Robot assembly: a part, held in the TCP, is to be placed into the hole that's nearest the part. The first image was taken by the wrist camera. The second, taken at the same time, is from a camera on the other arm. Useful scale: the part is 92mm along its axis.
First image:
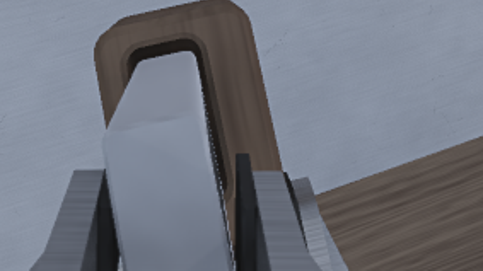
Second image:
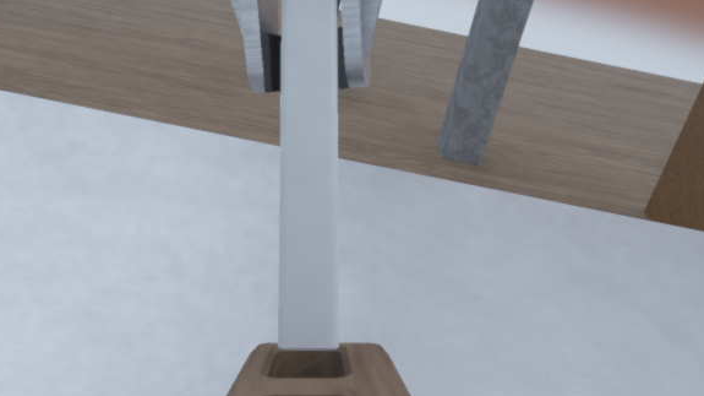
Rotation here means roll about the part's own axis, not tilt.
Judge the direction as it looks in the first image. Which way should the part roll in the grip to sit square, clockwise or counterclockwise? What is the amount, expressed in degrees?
clockwise, 13 degrees
